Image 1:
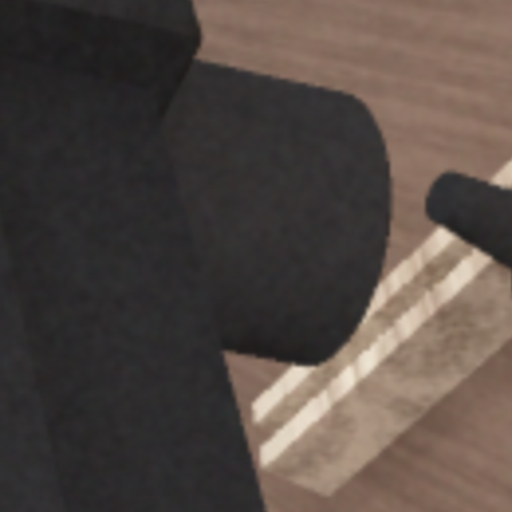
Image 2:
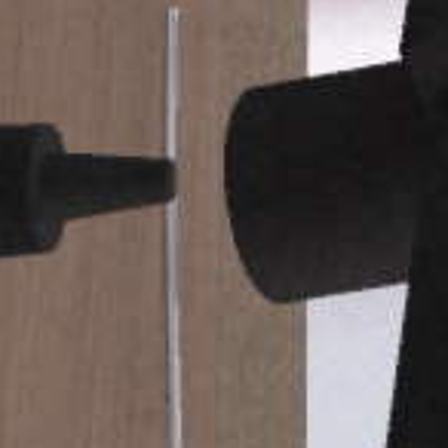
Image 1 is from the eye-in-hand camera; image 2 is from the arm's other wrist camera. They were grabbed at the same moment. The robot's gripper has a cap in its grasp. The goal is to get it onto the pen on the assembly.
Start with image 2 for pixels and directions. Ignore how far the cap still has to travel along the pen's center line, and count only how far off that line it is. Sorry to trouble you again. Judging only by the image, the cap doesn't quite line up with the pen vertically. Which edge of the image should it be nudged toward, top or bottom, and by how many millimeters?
Top, 1.5 mm

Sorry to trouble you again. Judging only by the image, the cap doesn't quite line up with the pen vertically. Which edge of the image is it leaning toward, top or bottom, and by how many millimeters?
Bottom, 1.5 mm

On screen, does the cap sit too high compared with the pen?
No

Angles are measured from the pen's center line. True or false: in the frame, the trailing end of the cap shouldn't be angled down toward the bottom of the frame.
False

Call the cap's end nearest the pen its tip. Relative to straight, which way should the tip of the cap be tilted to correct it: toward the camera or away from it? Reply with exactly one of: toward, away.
toward

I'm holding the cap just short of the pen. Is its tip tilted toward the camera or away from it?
Away from the camera.

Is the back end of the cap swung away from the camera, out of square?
No

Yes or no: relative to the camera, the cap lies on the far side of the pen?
No

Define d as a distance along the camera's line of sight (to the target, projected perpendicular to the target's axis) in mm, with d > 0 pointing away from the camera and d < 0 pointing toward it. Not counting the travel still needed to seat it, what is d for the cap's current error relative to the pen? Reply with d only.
-5.1

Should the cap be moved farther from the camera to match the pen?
Yes
